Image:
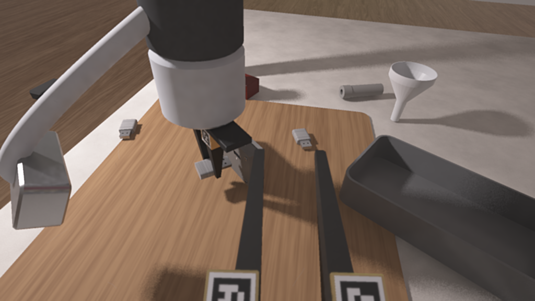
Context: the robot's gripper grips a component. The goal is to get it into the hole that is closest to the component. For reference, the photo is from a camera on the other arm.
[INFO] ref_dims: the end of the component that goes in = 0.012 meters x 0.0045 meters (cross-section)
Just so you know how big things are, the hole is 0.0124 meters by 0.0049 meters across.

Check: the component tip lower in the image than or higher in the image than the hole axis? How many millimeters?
lower, 3.1 mm
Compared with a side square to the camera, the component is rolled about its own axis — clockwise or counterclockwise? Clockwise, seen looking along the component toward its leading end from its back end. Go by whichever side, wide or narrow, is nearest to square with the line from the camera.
counterclockwise
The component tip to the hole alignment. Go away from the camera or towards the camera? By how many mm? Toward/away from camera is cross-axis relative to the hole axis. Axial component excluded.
Can't tell exactly from this view: probably between 13.0 mm towards and 1.0 mm towards. A closer look or another angle would help.
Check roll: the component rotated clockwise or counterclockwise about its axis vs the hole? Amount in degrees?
Can't tell exactly from this view: somewhere between 33° clockwise and 7° counterclockwise. I'd look again from closer, or from another side.
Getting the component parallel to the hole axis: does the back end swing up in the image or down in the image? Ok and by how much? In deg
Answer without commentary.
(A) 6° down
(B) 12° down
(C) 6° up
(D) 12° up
A
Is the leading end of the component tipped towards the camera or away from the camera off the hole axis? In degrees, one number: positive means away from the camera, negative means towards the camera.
-6
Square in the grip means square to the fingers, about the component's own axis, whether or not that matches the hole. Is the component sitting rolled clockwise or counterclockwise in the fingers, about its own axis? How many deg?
Hard to tell from this view: somewhere between 30° clockwise and 10° counterclockwise. A closer look or another angle would help.
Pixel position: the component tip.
(229, 160)
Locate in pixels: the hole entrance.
(236, 154)
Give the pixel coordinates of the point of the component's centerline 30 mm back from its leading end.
(201, 170)
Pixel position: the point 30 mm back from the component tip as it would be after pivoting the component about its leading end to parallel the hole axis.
(203, 172)
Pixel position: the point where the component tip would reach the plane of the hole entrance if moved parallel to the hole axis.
(236, 157)
